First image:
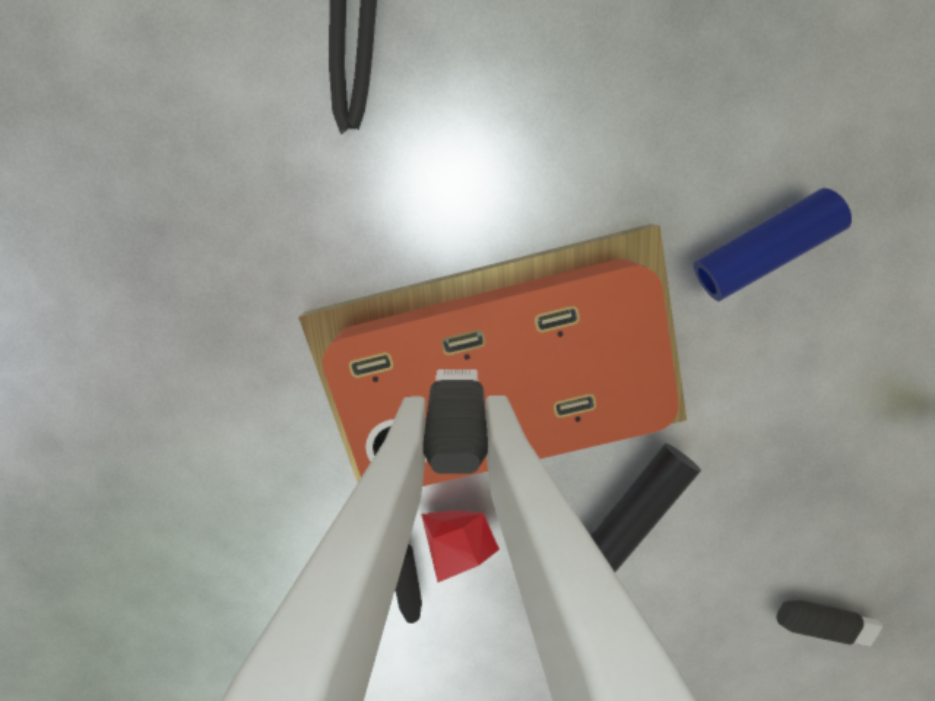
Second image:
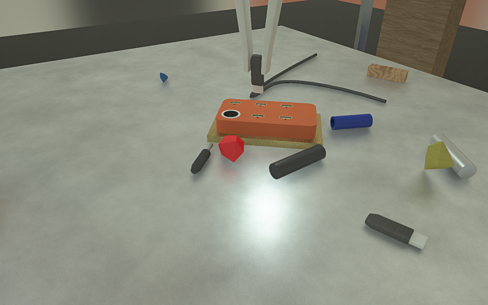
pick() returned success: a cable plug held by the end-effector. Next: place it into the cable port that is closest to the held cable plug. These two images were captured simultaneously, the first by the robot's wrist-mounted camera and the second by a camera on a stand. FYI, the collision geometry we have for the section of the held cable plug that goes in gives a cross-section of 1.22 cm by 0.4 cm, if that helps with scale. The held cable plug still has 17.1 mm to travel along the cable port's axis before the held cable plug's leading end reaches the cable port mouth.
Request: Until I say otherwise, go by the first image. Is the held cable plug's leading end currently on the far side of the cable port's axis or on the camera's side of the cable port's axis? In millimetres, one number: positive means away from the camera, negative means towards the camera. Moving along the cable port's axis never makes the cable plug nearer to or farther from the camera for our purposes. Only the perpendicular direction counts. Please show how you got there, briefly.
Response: The first image: tip at (457, 375), cable port at (463, 342)
The second image: tip at (258, 92), cable port at (260, 104)
Let g be the gap along the axis, d the offset away from the first image's camera, and s the offset to the right in the first image
s ≈ -2.3 mm
In the first image it looks 9.7 mm out along the axis: 0.28 g + 0.96 d + 0.02 s = 9.7
In the second image it looks 13.8 mm out along the axis: 0.91 g - 0.4 d - 0.12 s = 13.8
Solving: g = 17.1 mm, d = 5.2 mm
So: 5.2
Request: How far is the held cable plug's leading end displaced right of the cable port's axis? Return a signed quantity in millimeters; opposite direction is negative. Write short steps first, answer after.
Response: Tip at (457, 375), cable port at (463, 342)
Gap along the axis ≈ 17.1 mm
Pushed straight in, it lands at (456, 357)
Its miss has a component of 6.9 px left
Scale that way ≈ 3.04 px/mm
Offset = 6.9 / 3.04 = 2.3 mm
So: -2.3
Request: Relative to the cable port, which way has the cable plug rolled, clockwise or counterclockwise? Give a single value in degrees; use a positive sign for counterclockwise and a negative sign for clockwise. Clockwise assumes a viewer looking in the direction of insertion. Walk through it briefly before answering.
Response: Across its tip, its midline runs from (436, 375) to (477, 375)
Matched to the cable port, that would run from (437, 379) to (477, 370)
So it's rolled about 14° clockwise
So: -14
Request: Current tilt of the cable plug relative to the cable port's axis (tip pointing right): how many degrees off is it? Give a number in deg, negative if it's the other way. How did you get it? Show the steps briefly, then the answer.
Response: Tip at (457, 375)
30 mm back along its center line: (455, 427)
If it were straight, that would be at (457, 416)
The difference has a component of 2.4 px left
At about 4.05 px/mm, that's 2.4 / 4.05 = 0.6 mm
Its tail end leans asin(0.6 / 30) = 1° that way, so its tip points right
So: 1
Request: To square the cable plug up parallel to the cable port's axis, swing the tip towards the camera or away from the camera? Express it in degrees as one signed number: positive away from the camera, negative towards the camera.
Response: 6
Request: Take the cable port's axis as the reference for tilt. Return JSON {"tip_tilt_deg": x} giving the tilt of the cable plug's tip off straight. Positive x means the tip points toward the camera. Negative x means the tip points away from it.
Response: {"tip_tilt_deg": 6}
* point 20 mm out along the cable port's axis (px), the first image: (464, 361)
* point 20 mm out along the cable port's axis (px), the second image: (261, 88)
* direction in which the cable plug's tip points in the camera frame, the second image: [0.05, 0.80, 0.60]
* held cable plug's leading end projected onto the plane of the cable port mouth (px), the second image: (257, 105)
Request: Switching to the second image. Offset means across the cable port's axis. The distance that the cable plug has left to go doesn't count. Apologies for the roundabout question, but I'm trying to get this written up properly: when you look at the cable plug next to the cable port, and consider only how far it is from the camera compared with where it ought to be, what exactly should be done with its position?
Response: Move it farther from the camera
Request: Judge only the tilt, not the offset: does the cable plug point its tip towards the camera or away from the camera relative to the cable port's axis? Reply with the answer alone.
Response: away
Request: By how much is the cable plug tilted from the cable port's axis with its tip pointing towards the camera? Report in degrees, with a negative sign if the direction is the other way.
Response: -5
